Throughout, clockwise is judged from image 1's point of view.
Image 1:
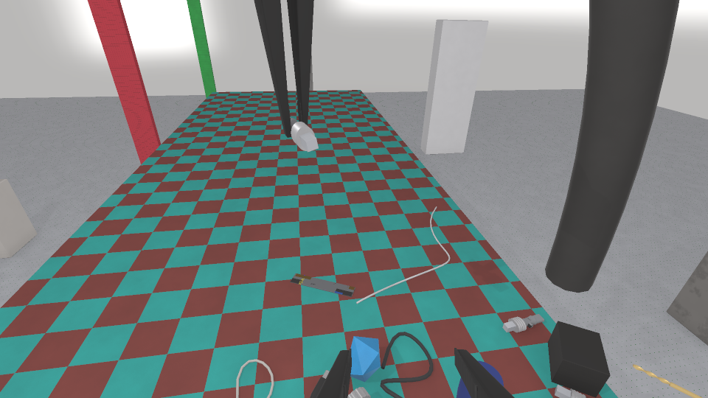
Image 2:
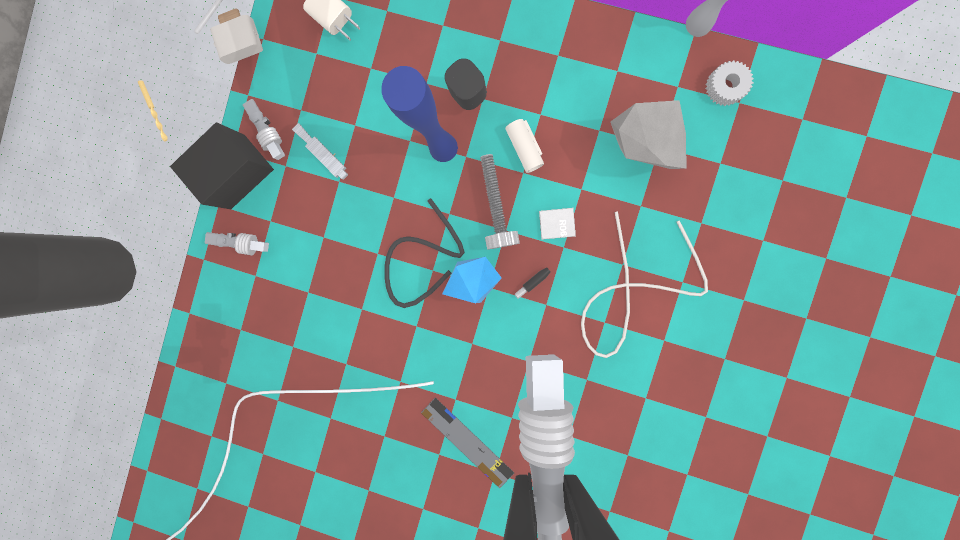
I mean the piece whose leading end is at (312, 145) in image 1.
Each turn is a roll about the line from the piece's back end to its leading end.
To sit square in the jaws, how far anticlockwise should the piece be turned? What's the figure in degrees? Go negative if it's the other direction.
-9.3

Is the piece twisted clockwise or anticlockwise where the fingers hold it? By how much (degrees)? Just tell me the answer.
anticlockwise, 9.3°
